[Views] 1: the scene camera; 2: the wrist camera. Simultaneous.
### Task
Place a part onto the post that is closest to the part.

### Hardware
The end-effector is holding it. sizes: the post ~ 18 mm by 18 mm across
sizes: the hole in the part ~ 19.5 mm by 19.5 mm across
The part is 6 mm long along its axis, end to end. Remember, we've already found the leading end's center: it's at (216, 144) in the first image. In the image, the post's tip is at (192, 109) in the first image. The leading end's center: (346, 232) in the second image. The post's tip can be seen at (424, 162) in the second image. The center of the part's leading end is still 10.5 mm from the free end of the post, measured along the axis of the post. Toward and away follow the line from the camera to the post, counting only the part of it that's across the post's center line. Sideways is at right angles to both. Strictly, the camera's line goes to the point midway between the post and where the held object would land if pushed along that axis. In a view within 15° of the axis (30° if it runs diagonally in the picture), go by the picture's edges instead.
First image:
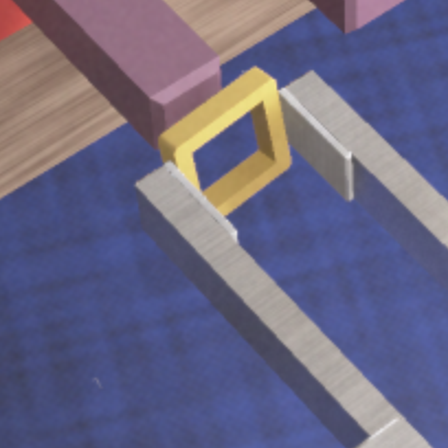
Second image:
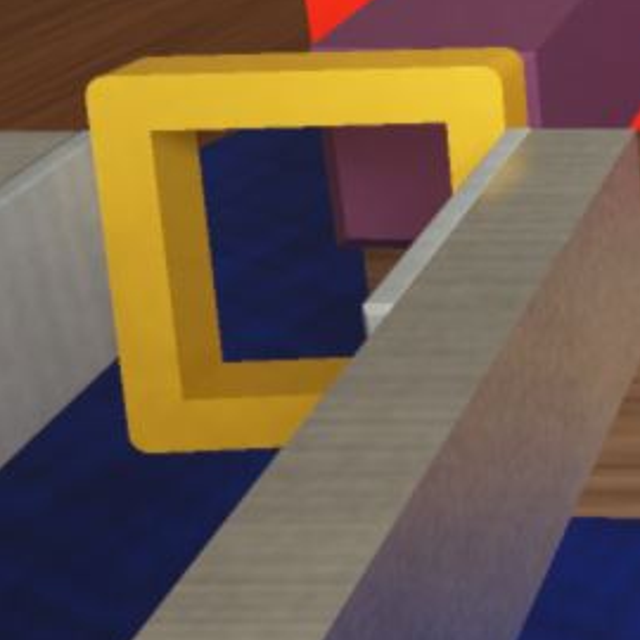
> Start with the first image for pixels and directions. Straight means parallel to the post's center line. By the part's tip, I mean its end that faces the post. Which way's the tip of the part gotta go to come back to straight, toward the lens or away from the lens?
Toward

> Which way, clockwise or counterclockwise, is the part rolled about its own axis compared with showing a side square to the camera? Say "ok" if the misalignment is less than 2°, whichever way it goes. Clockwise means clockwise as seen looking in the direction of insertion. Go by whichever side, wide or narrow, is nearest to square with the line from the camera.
clockwise

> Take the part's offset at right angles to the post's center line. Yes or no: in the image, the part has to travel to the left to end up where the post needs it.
No

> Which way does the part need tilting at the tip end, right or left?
Right

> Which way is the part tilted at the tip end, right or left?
Left

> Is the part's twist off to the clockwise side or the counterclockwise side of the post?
counterclockwise

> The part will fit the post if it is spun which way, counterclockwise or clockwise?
clockwise
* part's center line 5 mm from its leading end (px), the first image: (232, 156)
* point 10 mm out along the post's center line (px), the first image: (221, 138)
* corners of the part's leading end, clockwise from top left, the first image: (155, 137), (256, 63), (274, 151), (178, 224)
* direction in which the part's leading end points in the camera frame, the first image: [-0.70, -0.46, 0.55]
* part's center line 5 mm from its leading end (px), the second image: (317, 258)
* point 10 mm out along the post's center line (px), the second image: (368, 224)
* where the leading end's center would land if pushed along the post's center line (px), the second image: (406, 167)
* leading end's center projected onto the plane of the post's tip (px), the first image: (187, 114)

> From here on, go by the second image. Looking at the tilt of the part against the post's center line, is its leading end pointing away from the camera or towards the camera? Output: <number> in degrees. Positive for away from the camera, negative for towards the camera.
9
